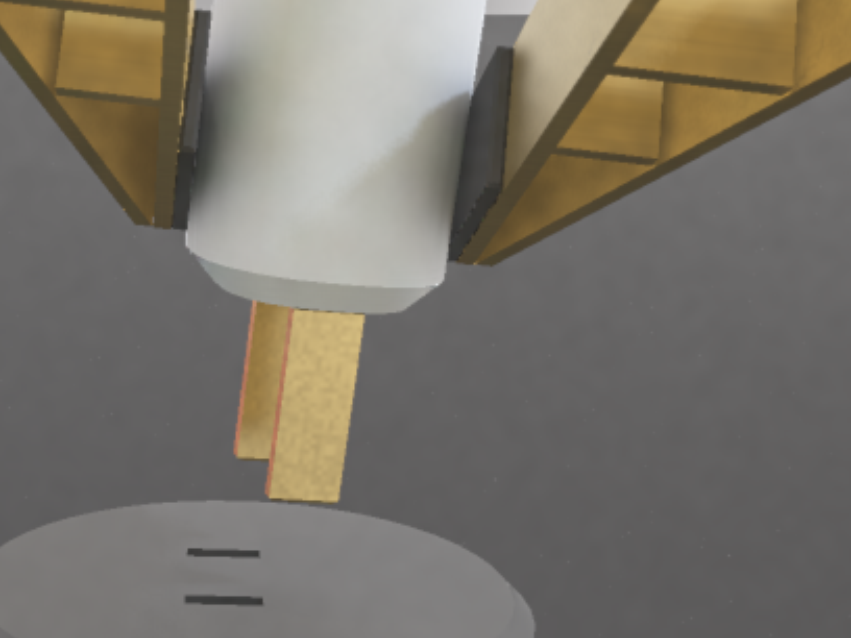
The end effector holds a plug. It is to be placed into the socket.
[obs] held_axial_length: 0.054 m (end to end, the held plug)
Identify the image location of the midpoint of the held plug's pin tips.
(283, 480)

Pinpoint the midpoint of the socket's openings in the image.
(223, 575)

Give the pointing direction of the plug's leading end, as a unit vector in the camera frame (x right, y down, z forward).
[-0.12, 0.96, 0.25]

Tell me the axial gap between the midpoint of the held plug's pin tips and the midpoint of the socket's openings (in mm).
9.1 mm

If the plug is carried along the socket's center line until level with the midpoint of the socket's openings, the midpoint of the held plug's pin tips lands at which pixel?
(279, 574)

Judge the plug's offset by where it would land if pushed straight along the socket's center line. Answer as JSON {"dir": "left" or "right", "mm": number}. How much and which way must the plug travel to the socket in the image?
{"dir": "left", "mm": 5.2}

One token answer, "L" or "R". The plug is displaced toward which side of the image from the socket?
R

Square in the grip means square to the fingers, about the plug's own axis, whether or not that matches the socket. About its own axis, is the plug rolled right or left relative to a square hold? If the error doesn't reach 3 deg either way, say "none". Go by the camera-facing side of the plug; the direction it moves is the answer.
right

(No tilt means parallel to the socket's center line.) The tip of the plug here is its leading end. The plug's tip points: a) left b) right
a

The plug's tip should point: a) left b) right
b

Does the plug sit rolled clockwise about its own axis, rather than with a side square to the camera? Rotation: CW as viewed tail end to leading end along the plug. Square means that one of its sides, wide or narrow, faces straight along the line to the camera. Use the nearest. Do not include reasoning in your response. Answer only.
no

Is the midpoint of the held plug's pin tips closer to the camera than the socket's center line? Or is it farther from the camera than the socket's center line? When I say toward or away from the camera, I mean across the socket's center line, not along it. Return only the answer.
farther

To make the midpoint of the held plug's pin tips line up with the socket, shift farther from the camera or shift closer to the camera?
closer

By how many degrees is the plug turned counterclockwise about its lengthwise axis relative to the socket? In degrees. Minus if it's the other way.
12

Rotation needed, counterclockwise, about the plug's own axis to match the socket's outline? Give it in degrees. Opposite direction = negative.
-12
